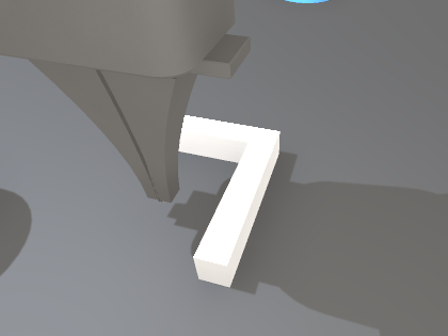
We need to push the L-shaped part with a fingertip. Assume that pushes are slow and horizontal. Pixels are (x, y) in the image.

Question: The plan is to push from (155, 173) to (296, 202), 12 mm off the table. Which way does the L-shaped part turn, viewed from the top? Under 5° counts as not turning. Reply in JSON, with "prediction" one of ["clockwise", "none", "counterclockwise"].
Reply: {"prediction": "counterclockwise"}
